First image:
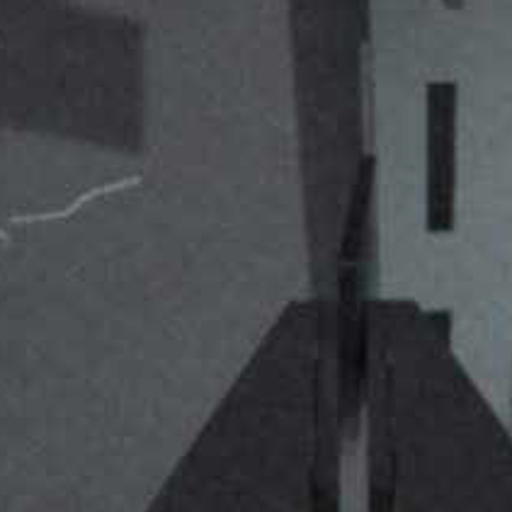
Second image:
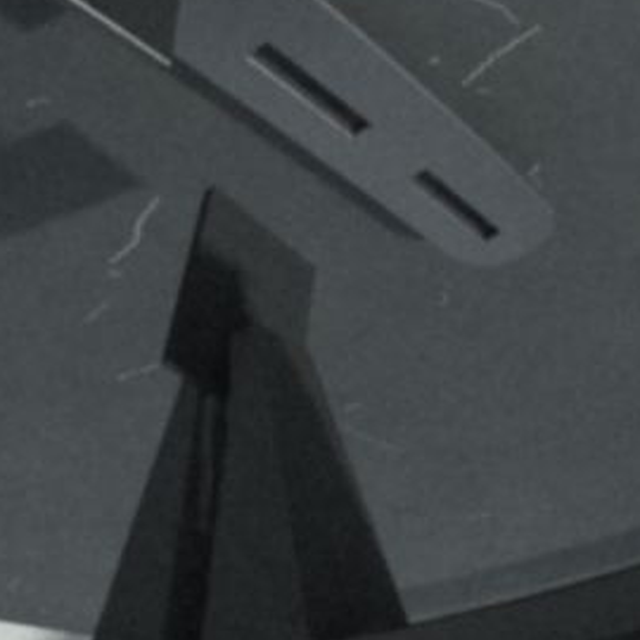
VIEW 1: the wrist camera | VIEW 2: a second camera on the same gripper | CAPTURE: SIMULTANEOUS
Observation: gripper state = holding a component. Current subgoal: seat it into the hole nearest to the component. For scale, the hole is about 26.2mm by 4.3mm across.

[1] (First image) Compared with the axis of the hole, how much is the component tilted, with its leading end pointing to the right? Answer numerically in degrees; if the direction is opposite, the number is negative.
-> 4

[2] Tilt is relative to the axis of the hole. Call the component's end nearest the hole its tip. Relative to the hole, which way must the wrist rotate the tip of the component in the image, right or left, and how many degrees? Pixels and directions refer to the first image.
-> Left, 4 degrees

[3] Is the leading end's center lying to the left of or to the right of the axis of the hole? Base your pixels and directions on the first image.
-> left

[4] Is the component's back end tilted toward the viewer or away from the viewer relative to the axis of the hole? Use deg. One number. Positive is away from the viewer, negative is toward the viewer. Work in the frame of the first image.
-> -7

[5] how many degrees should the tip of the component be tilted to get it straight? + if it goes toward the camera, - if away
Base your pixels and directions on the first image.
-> +7°

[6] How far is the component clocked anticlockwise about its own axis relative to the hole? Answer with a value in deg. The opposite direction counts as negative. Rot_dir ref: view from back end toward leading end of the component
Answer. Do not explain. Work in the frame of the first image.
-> -2

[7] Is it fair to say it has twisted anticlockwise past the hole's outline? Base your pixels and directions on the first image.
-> No
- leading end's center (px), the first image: [368, 239]
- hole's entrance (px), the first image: [440, 160]
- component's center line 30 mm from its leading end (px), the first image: [349, 357]
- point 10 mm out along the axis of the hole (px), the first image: [446, 189]
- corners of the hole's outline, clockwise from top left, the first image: [426, 83], [454, 83], [452, 231], [426, 232]
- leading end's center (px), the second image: [262, 229]
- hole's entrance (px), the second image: [312, 92]
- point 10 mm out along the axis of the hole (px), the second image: [313, 132]
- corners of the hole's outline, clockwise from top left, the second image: [248, 57], [266, 42], [371, 125], [353, 137]
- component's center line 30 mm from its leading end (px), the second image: [231, 391]
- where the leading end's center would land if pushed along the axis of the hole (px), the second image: [264, 127]
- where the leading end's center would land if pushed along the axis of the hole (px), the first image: [365, 163]
